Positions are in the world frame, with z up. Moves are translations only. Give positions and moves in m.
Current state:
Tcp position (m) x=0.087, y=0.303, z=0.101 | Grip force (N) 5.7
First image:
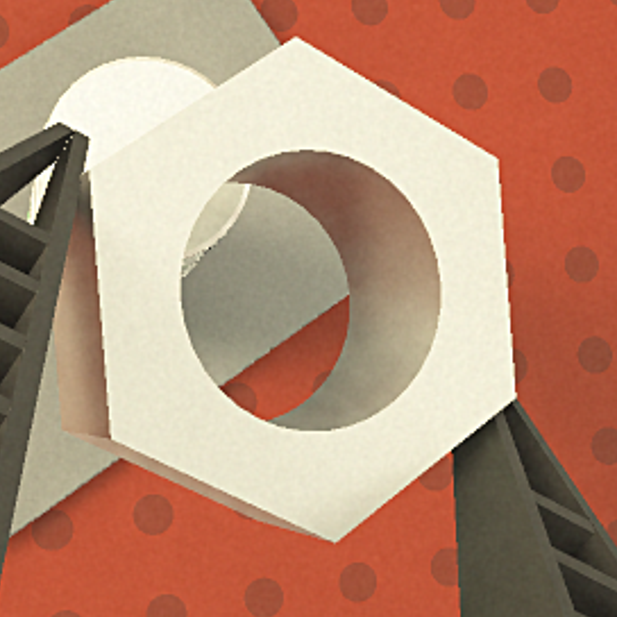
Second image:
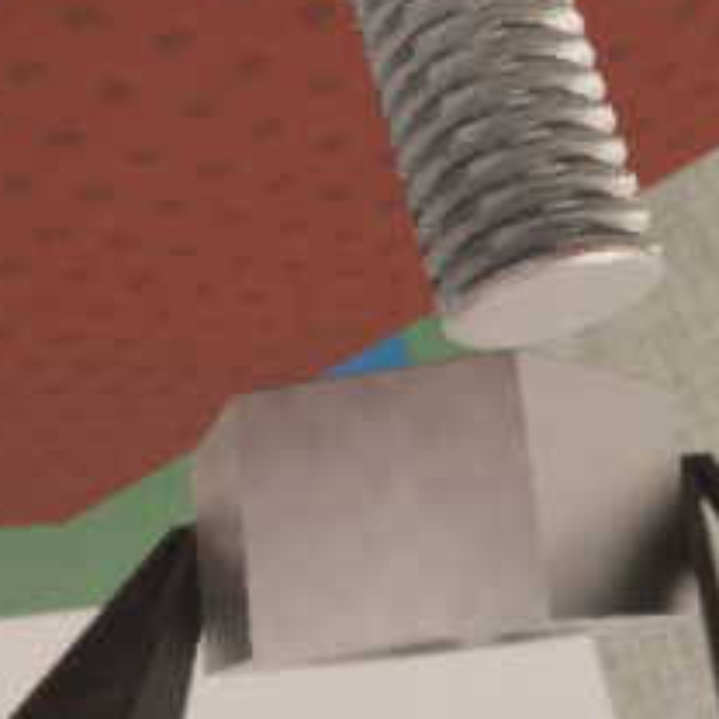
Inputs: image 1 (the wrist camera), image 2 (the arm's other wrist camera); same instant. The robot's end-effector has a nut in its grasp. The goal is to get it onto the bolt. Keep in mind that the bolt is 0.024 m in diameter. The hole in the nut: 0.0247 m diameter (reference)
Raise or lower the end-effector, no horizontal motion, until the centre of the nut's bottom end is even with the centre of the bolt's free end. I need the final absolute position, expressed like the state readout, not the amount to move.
x=0.087, y=0.303, z=0.091
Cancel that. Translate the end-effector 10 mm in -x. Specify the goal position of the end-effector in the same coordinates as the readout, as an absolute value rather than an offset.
x=0.077, y=0.303, z=0.101
